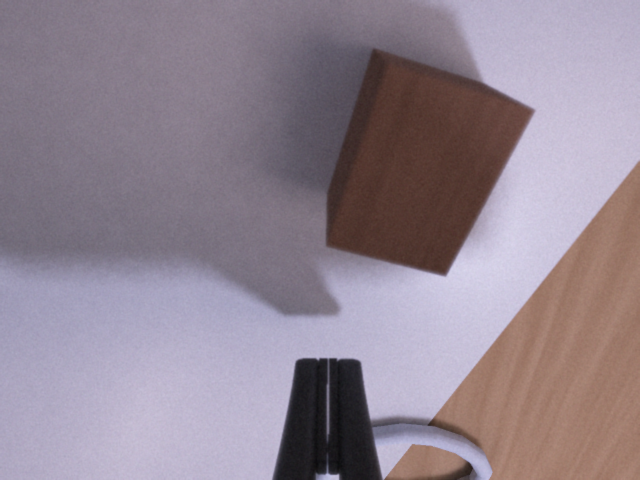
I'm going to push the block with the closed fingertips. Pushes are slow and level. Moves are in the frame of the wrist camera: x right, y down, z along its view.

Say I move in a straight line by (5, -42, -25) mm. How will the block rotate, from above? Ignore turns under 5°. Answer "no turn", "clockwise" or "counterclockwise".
clockwise
